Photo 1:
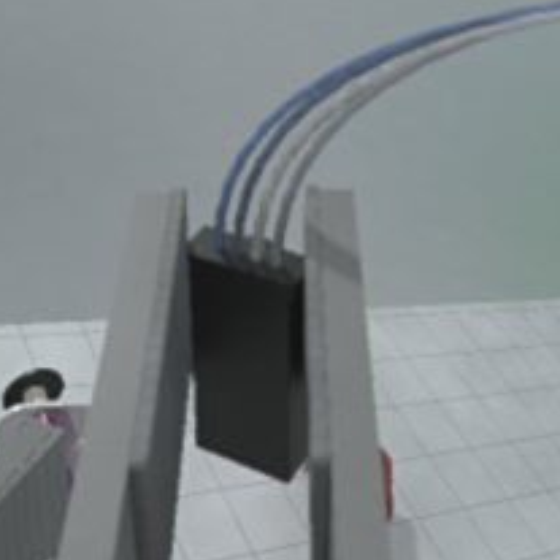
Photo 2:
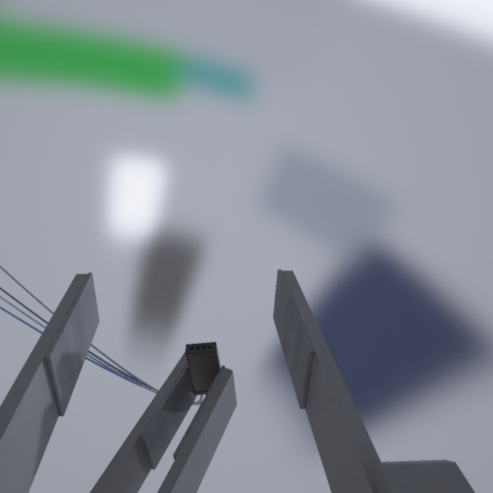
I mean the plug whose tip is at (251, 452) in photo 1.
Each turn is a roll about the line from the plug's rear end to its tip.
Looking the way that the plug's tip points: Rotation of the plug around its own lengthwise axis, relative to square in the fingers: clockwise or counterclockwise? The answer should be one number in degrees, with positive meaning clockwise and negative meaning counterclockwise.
+28
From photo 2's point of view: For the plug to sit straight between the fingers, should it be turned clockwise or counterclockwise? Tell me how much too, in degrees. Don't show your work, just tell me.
clockwise, 28°
